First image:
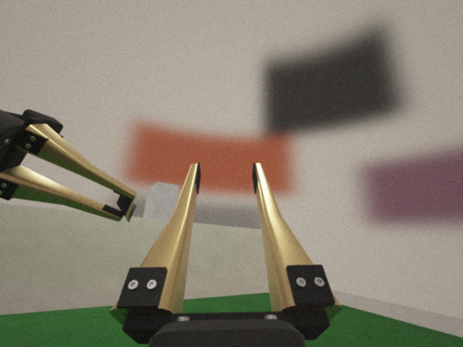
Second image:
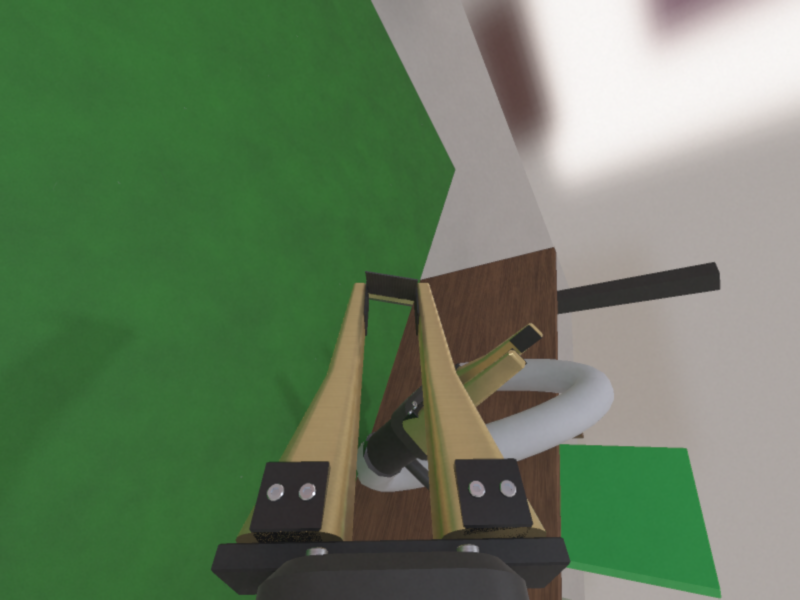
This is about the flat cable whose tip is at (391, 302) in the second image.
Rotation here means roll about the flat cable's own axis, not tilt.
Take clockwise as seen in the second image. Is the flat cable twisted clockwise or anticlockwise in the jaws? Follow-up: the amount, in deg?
Clockwise, 10°
